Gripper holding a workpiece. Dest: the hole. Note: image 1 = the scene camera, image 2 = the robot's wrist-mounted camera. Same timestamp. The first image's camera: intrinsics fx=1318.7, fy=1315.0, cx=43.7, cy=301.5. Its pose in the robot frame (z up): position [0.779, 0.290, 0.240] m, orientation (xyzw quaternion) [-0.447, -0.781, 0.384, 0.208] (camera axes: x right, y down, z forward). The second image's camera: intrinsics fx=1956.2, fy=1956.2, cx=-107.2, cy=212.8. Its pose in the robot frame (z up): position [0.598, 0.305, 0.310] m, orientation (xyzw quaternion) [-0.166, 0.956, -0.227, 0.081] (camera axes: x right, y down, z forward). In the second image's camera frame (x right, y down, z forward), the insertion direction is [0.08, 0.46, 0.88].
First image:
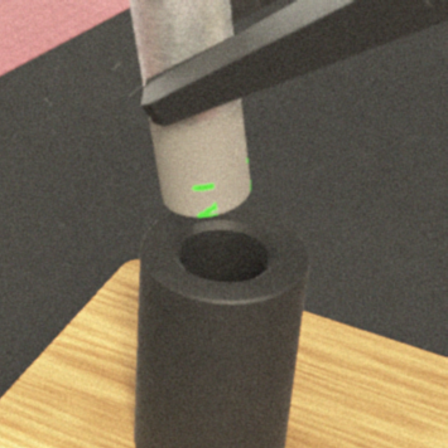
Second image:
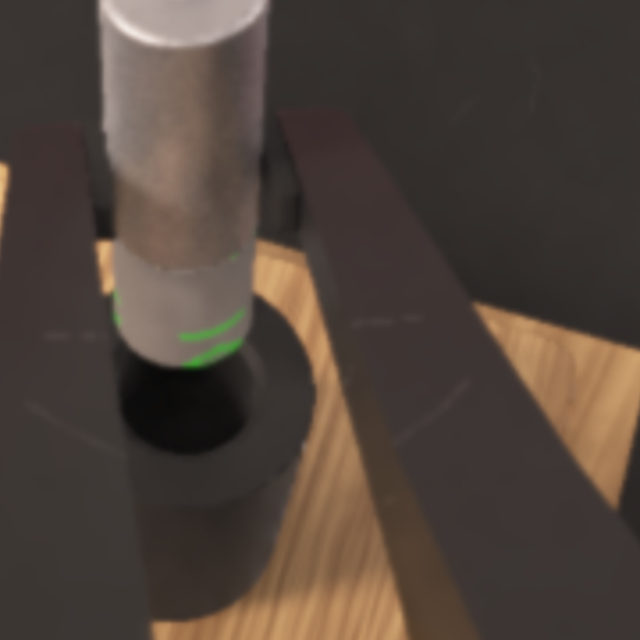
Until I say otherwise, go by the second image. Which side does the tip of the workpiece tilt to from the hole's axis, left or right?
Right
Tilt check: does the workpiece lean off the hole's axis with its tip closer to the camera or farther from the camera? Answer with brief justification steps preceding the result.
If it were straight, the workpiece would be seen about 25° from end-on
It's seen about 34° from end-on
Its upper end leans 34 - 25 = 9° farther from the camera, so its tip points closer to the camera
So: Closer
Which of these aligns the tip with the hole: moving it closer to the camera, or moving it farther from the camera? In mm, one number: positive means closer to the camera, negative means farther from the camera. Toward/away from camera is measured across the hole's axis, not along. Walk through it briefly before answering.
The second image: tip at [183, 311], hole at [185, 385]
The first image: tip at [206, 192], hole at [224, 250]
Let g be the gap along the axis, d the offset away from the second image's camera, and s the offset to the right in the second image
s ≈ -1.2 mm
In the second image it looks 7.6 mm out along the axis: 0.39 g + 0.92 d + 0.01 s = 7.6
In the first image it looks 9.1 mm out along the axis: 0.81 g + 0.12 d + 0.57 s = 9.1
Solving: g = 11.6 mm, d = 3.4 mm
So: 3.4
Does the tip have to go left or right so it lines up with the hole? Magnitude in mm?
1.2 mm right
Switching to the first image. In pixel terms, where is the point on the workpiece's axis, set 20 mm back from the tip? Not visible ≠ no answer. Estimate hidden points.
[191, 85]
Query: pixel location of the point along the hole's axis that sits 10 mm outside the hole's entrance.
[228, 200]
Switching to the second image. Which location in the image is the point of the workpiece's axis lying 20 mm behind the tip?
[183, 195]
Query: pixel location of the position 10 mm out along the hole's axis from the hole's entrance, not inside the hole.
[190, 348]
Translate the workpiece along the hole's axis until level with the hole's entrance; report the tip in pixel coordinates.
[177, 355]
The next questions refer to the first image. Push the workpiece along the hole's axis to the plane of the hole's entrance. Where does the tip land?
[202, 250]
